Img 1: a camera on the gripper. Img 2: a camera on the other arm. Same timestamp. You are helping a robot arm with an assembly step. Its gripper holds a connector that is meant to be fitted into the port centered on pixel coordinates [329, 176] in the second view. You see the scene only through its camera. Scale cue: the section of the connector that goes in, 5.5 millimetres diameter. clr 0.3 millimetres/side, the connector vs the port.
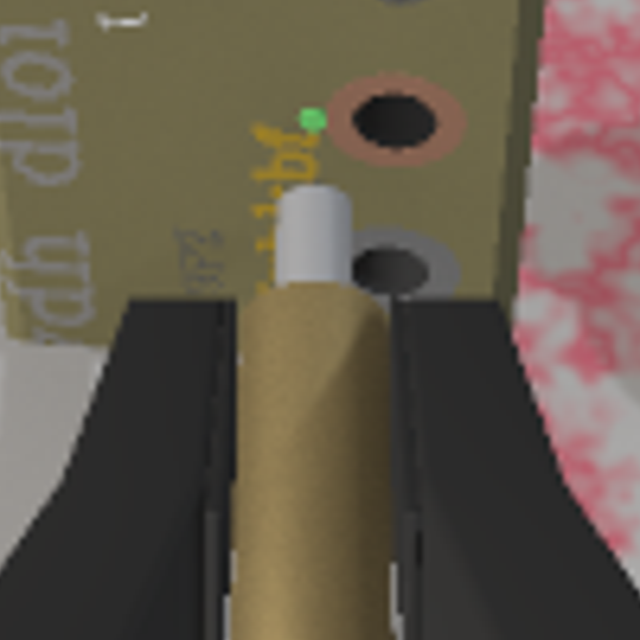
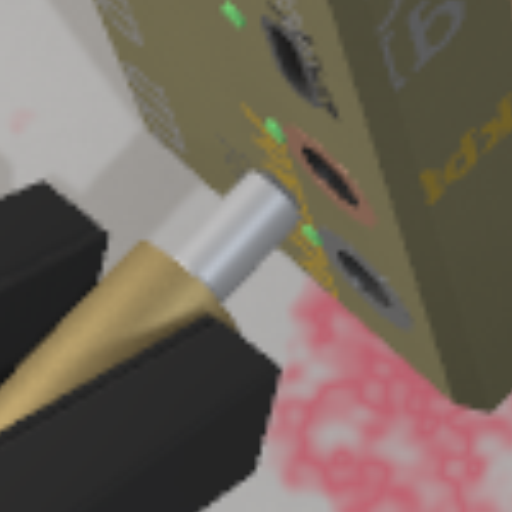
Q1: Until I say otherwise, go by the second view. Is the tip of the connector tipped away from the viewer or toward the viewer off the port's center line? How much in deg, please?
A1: 0°

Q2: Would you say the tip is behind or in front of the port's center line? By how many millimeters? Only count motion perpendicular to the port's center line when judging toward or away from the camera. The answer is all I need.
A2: Behind, 9 mm

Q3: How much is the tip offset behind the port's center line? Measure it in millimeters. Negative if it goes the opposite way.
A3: 9

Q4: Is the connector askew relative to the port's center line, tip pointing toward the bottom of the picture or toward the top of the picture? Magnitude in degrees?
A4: Up, 4°
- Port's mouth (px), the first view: (395, 121)
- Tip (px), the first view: (314, 198)
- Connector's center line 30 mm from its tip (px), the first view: (313, 569)
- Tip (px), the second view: (281, 189)
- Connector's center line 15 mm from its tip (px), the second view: (154, 324)
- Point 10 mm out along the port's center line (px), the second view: (237, 261)
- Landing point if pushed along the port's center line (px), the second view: (295, 176)
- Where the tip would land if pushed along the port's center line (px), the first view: (316, 182)

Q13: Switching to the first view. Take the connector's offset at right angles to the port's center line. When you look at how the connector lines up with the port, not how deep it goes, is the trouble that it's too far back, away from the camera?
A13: Yes

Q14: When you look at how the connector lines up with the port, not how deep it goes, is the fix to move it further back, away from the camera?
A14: No
